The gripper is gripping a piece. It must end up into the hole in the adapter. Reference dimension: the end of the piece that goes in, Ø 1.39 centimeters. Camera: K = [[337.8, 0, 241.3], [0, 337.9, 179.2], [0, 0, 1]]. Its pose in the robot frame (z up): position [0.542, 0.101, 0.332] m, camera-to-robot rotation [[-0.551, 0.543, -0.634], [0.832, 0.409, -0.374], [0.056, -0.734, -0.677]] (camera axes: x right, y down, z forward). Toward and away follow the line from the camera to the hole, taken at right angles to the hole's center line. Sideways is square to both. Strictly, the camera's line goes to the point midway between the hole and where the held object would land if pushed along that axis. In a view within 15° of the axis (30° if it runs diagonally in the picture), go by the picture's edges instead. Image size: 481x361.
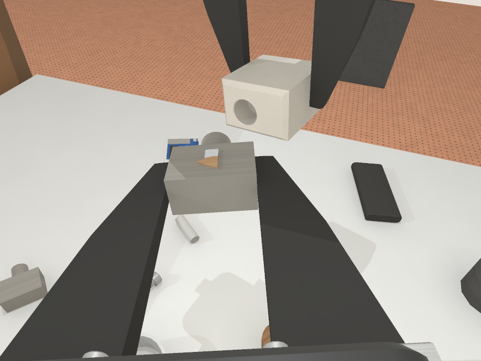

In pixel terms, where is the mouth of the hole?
(244,113)

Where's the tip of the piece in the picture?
(216,144)

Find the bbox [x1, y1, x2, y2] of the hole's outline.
[233, 100, 256, 125]

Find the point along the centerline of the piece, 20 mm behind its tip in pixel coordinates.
(214,169)

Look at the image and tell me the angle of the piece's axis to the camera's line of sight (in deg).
31

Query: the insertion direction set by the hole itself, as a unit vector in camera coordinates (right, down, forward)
[0.55, -0.53, 0.64]

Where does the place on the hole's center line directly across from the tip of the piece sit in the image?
(209,138)

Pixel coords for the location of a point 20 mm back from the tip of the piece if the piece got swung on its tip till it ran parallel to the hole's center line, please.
(188,166)

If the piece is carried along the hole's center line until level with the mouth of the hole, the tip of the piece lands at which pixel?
(250,117)

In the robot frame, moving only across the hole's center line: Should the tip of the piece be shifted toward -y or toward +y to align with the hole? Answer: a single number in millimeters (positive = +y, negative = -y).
-3.9

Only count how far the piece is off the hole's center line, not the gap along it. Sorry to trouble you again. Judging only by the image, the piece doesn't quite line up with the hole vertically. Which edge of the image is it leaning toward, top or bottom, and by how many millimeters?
Bottom, 3.9 mm

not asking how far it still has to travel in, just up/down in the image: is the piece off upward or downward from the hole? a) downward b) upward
a

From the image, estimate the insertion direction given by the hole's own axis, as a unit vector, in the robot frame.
[-1.00, 0.00, -0.02]

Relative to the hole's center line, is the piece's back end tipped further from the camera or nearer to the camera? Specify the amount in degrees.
27° nearer

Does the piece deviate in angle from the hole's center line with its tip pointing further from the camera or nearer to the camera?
Further

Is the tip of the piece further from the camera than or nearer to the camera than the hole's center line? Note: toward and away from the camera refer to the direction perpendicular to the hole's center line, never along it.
Nearer

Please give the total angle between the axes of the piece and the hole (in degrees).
35
